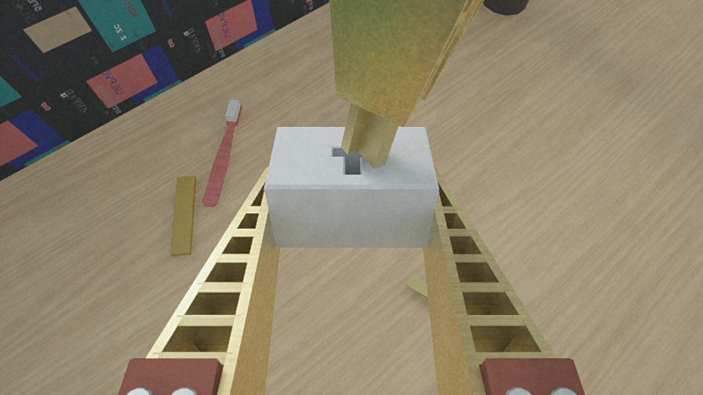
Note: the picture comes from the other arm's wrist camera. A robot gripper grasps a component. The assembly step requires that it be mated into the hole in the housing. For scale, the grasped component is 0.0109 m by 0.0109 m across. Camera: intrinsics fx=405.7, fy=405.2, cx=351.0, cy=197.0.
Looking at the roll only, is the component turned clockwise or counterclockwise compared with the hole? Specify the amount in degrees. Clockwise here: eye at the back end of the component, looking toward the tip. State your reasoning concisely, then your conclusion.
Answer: Across its tip, its midline runs from (356, 142) to (379, 166)
Matched to the hole, that would run from (367, 141) to (368, 167)
So it's rolled about 34° counterclockwise
Answer: counterclockwise, 34°

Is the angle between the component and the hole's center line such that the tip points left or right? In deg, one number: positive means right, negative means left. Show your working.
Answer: Tip at (367, 154)
10 mm back along its center line: (376, 124)
If it were straight, that would be at (368, 123)
The difference has a component of 7.7 px right
At about 3.92 px/mm, that's 7.7 / 3.92 = 2.0 mm
Its back end leans asin(2.0 / 10) = 12° that way, so its tip points left
Answer: -12

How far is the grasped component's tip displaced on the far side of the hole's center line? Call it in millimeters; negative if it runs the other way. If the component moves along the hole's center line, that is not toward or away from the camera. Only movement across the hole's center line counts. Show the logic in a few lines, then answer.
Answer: Tip at (367, 154), hole at (352, 159)
Gap along the axis ≈ 2.1 mm
Pushed straight in, it lands at (367, 160)
Its miss has a component of 0.1 px towards the camera
Scale that way ≈ 2.33 px/mm
Offset = 0.1 / 2.33 = 0.0 mm
Answer: 0.0
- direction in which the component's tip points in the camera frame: [-0.20, 0.68, 0.70]
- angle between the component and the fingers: 0°
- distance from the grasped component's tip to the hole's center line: 4.1 mm
